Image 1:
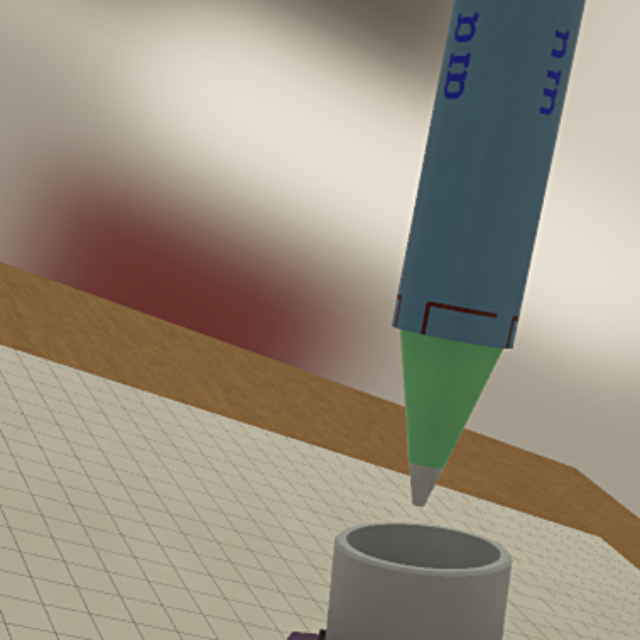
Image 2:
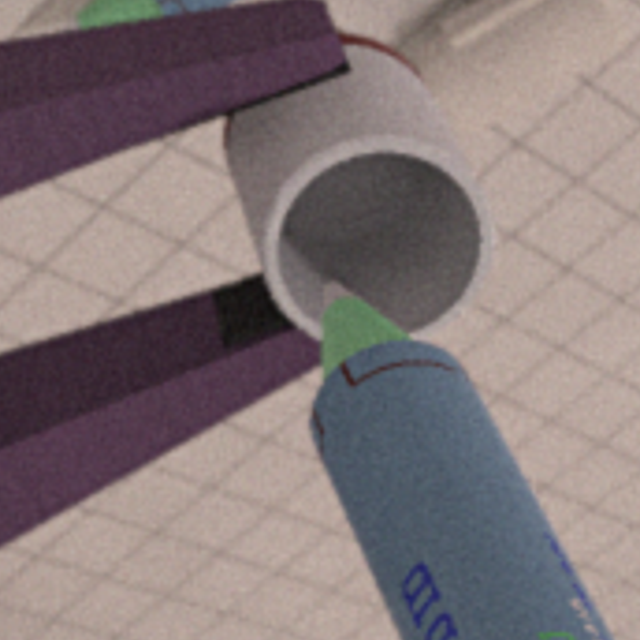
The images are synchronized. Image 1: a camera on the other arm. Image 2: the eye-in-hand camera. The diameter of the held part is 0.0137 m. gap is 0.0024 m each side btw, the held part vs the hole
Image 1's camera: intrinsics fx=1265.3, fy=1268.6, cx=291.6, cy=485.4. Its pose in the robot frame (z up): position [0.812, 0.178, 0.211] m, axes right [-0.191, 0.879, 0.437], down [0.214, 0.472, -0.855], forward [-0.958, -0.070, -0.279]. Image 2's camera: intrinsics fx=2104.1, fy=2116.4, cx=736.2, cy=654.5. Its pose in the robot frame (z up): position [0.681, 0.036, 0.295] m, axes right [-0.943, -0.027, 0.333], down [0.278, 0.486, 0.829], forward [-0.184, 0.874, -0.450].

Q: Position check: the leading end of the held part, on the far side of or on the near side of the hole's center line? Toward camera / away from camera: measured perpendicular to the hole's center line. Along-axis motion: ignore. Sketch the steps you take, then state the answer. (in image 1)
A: Image 1: leading end at (418, 505), hole at (423, 545)
Image 2: leading end at (331, 288), hole at (380, 248)
Let g be the gap along the axis, d the offset away from image 1's camera, and s the offset to the right in image 1
s ≈ -1.1 mm
In image 1 it looks 4.5 mm out along the axis: 0.96 g + 0.27 d = 4.5
In image 2 it looks -5.3 mm across the axis (right is positive): 1.0 d - 0.09 s = -5.3
Solving: g = 6.2 mm, d = -5.4 mm
Final answer: near side
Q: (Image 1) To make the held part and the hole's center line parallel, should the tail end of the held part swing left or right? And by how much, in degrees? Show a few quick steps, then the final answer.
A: Leading end at (418, 505)
50 mm back along its center line: (508, 52)
If it were straight, that would be at (467, 43)
The difference has a component of 42.6 px right
At about 9.52 px/mm, that's 42.6 / 9.52 = 4.5 mm
Its tail end leans asin(4.5 / 50) = 5° that way, so its leading end points left
Final answer: 5 degrees left
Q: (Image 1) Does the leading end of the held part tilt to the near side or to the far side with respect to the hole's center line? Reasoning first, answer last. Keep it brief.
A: If it were straight, the held part would be seen about 76° from end-on
It's seen about 80° from end-on
Its tail end leans 80 - 76 = 4° to the far side, so its leading end points to the near side
Final answer: near side
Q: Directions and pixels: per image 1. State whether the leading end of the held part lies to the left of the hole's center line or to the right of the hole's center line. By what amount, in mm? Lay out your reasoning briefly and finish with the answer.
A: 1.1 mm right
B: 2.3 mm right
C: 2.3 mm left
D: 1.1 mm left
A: Leading end at (418, 505), hole at (423, 545)
Gap along the axis ≈ 6.1 mm
Pushed straight in, it lands at (412, 556)
Its miss has a component of 9.3 px left
Scale that way ≈ 8.58 px/mm
Offset = 9.3 / 8.58 = 1.1 mm
Final answer: D
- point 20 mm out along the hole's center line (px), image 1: (441, 379)
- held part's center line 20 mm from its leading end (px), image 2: (395, 417)
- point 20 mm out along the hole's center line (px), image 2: (427, 357)
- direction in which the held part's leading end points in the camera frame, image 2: [-0.39, -0.63, 0.67]
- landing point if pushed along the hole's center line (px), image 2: (319, 256)
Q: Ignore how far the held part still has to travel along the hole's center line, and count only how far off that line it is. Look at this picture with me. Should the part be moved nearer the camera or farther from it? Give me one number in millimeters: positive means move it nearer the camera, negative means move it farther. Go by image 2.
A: -1.4 mm
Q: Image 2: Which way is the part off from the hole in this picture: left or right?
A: left
